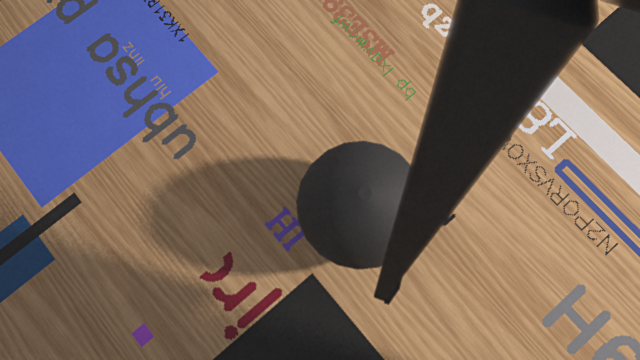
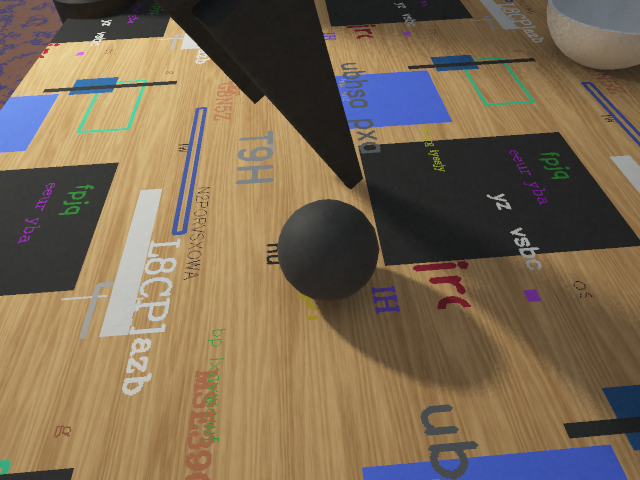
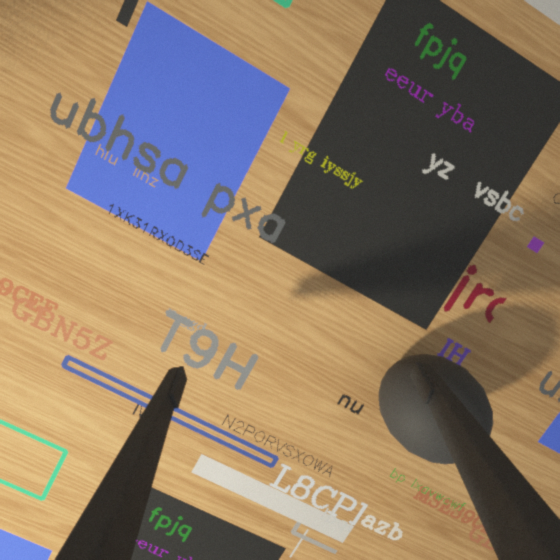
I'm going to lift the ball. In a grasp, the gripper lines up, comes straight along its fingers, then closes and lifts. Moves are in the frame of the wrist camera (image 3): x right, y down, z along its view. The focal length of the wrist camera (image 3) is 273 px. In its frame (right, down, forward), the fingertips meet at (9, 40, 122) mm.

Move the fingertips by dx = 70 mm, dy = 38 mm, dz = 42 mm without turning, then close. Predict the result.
A finger catches its edge, and pushes it aside.

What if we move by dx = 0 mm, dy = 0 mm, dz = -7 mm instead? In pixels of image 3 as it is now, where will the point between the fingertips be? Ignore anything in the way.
(300, 374)

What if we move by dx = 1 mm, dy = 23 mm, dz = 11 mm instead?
(299, 409)

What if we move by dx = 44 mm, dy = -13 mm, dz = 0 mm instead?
(399, 340)

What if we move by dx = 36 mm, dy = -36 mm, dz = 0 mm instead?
(380, 289)
